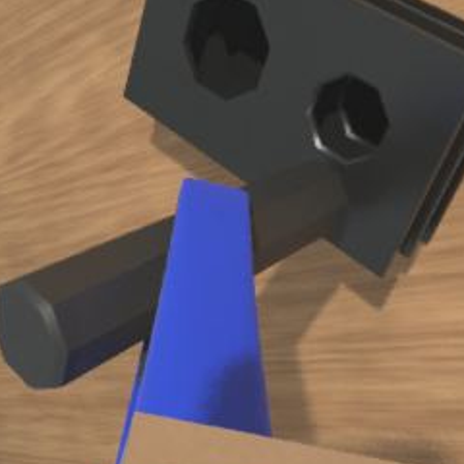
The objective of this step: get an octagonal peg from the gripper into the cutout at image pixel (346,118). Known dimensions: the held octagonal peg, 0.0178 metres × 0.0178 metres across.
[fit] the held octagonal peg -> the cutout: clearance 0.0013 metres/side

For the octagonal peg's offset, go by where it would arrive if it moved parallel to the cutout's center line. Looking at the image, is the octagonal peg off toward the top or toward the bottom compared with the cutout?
It's off toward the bottom of the image.
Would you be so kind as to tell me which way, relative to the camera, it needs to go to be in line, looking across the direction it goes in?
Toward the camera
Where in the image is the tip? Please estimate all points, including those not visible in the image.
(317, 195)
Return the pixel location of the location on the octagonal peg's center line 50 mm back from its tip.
(181, 261)
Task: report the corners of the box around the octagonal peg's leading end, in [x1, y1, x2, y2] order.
[291, 164, 345, 226]
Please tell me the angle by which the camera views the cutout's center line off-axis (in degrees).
31.5 degrees
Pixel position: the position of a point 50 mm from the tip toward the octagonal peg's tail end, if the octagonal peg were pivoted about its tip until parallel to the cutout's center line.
(181, 261)
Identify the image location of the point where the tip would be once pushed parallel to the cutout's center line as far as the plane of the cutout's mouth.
(334, 186)
